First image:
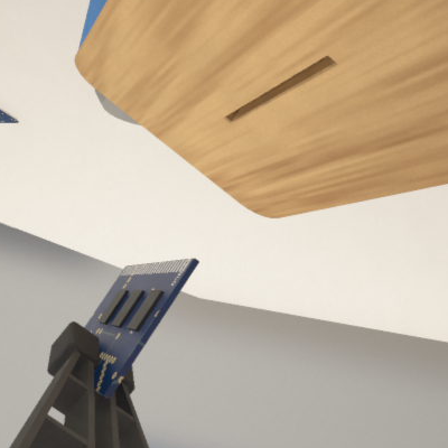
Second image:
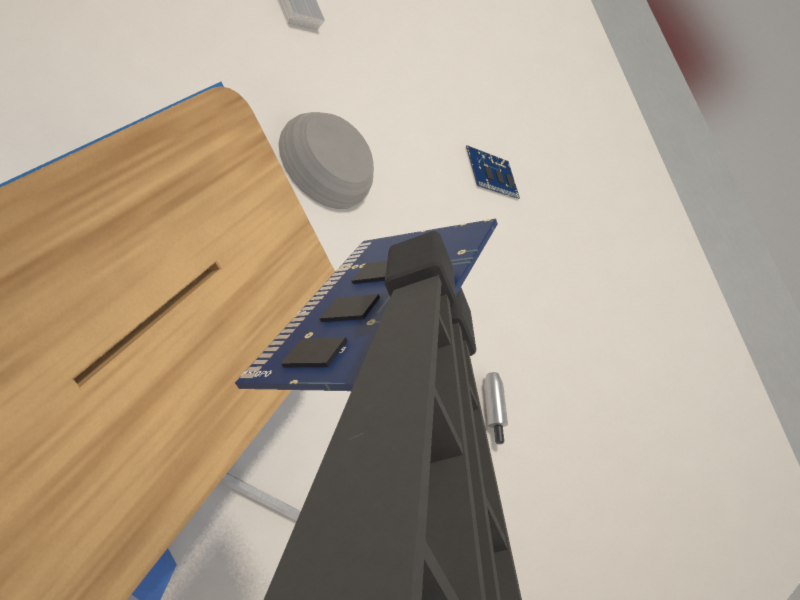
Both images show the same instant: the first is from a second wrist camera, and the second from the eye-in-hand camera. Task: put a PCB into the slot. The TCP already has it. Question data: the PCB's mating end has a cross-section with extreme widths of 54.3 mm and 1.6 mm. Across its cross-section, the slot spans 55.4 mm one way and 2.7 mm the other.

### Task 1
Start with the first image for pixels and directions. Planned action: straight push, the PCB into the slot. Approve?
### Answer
Yes. It's lined up and straight, so slide it straight in.
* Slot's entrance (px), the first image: [271, 94]
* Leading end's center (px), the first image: [157, 263]
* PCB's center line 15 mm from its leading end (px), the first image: [127, 308]
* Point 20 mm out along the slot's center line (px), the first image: [234, 149]
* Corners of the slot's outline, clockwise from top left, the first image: [224, 117], [327, 56], [335, 63], [230, 122]
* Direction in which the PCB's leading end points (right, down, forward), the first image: [0.56, -0.82, 0.12]
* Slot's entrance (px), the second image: [156, 317]
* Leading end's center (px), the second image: [309, 303]
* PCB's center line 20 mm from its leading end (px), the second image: [380, 297]
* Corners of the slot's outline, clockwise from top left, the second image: [74, 379], [216, 262], [220, 269], [80, 387]
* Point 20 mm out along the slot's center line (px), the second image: [200, 313]
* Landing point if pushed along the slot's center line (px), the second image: [157, 318]
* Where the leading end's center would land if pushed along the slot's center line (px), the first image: [270, 94]
